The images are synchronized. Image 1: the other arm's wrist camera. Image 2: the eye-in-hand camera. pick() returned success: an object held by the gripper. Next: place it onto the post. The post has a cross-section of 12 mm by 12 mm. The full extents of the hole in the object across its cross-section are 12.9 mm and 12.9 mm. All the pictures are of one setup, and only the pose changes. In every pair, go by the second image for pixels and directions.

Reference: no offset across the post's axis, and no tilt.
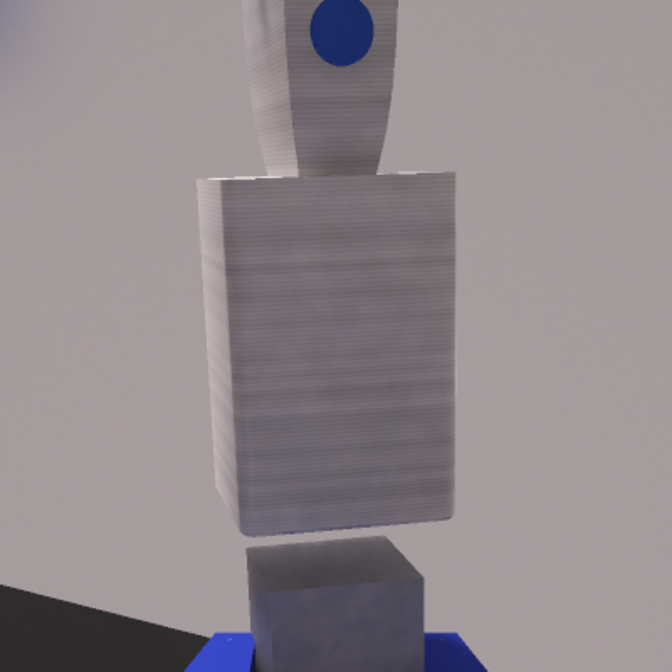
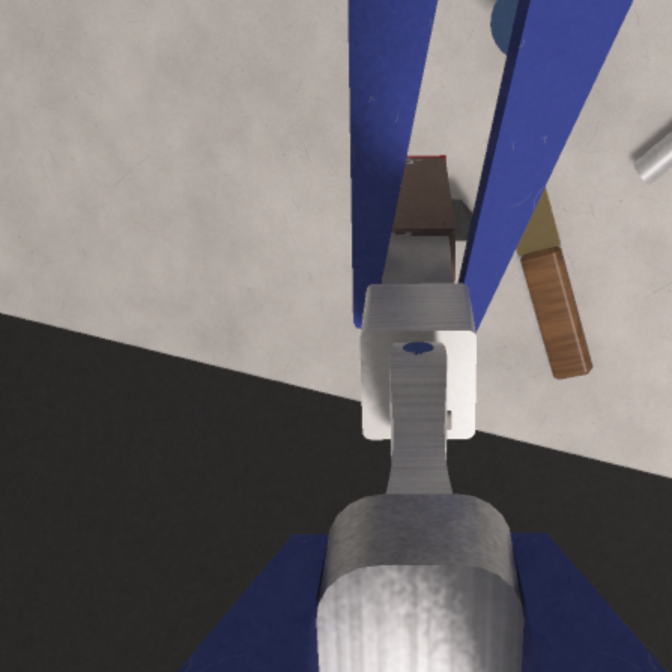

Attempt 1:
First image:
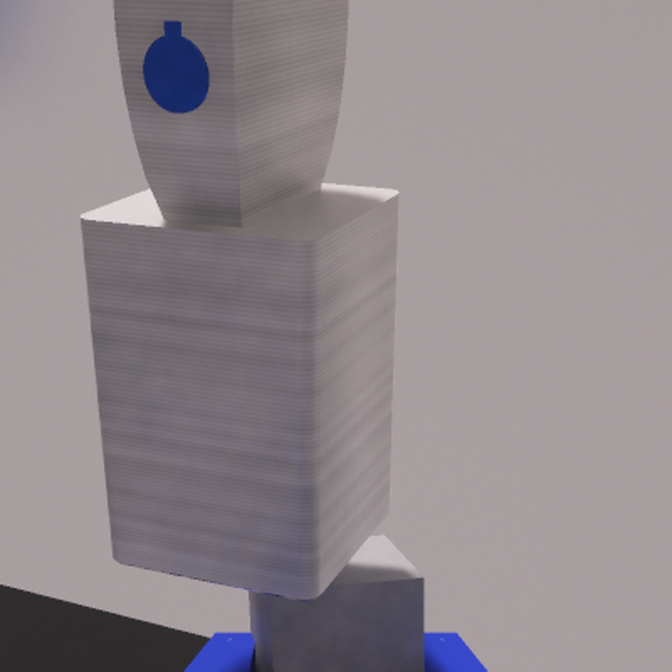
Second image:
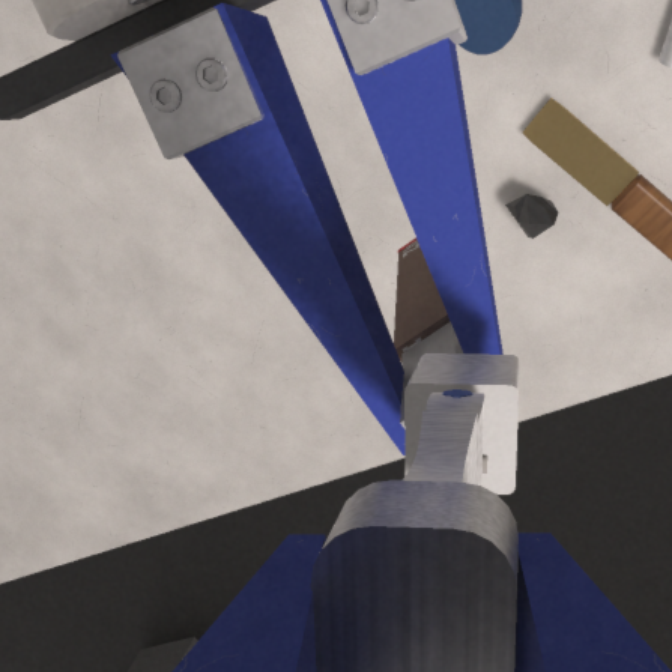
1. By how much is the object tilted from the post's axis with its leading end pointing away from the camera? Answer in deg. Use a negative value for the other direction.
9
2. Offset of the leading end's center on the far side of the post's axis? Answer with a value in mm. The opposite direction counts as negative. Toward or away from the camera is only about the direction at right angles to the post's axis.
-6
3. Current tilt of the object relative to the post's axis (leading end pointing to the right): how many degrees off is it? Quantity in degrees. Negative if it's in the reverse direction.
5
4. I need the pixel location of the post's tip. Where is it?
(448, 431)

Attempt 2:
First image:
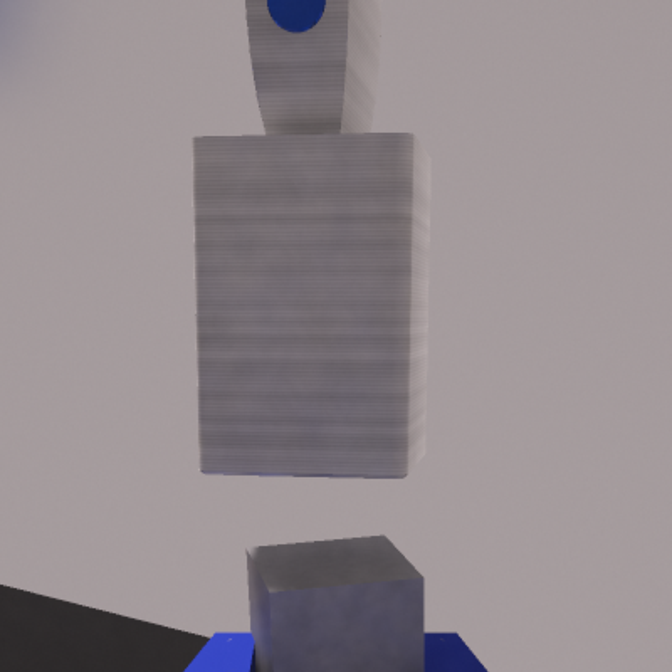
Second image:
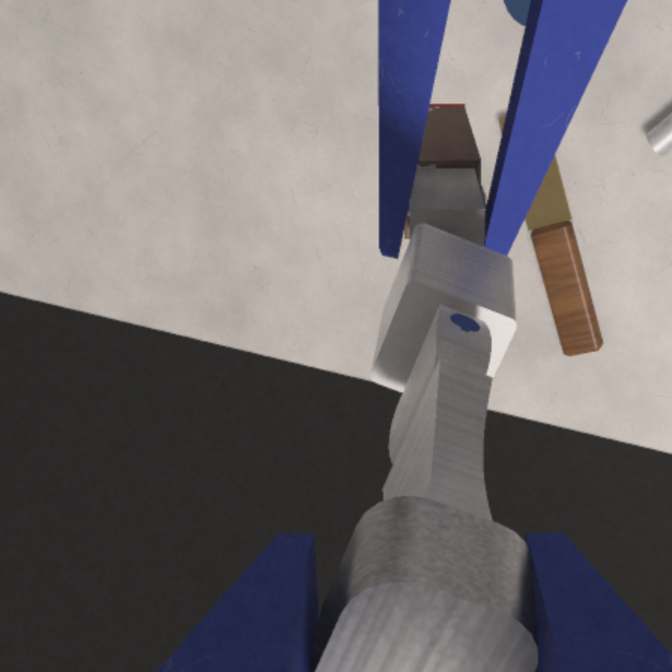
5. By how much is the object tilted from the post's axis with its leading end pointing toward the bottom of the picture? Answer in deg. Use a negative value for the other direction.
-6
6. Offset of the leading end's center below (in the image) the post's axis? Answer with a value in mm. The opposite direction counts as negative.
4
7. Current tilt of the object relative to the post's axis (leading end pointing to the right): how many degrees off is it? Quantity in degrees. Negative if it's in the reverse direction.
3
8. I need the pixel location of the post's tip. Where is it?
(447, 247)
